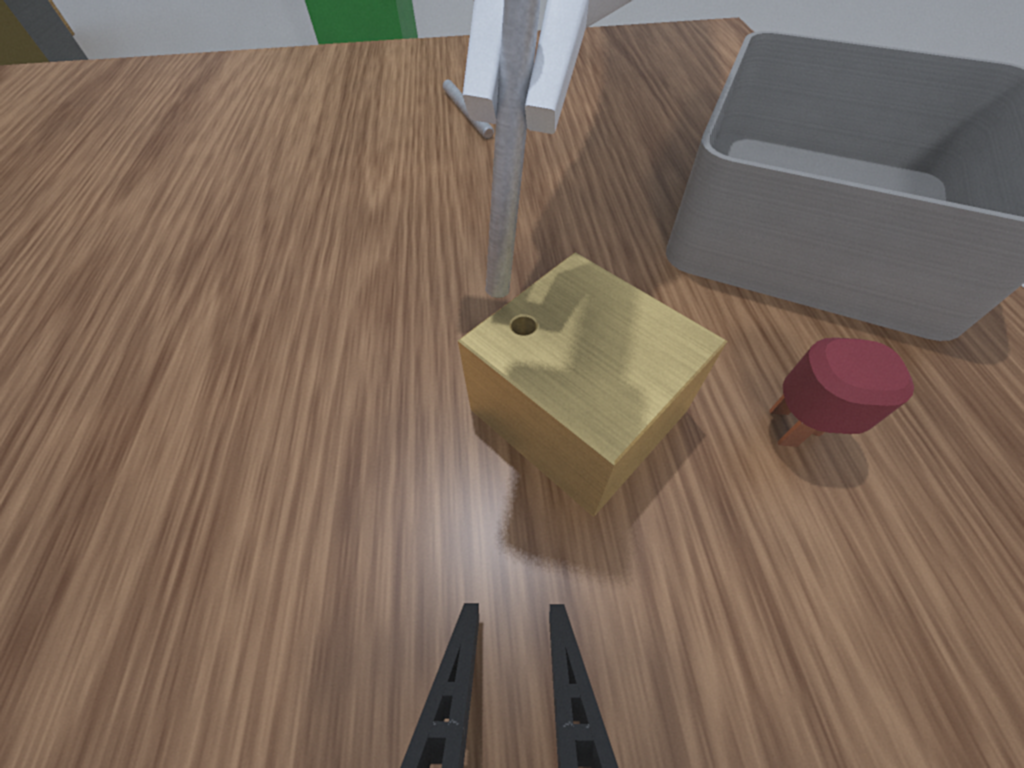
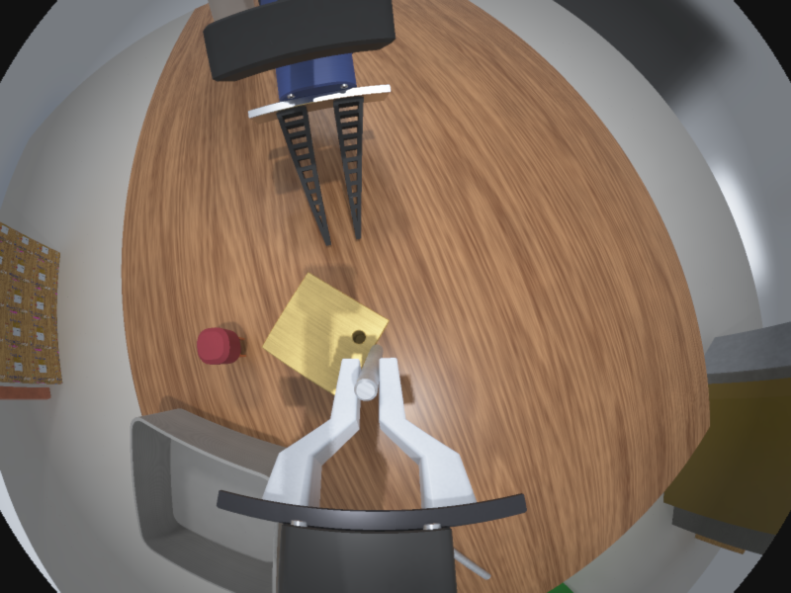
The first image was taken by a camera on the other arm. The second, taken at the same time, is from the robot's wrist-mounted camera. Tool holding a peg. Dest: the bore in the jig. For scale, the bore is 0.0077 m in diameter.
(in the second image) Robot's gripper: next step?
Swing the peg's upper end 4° to the right and 11° toward the top of the picture, pivoting on its leading end. Move the peg 10.2 mm to the left and 7.7 mm toward the top of the picture. Then push it straight in.
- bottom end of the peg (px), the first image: (497, 292)
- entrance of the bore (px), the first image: (523, 324)
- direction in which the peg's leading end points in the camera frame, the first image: [-0.09, 0.69, 0.71]
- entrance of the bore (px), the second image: (358, 337)
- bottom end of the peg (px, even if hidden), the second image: (376, 350)
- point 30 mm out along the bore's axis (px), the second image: (356, 332)
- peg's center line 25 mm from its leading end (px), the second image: (374, 359)
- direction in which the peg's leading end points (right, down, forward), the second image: [-0.02, 0.02, 1.00]
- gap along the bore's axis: 3.7 mm
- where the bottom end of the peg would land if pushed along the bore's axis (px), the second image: (376, 350)
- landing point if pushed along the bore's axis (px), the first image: (497, 301)
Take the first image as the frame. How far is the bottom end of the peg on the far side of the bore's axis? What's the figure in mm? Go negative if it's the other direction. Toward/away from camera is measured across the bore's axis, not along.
+10.2
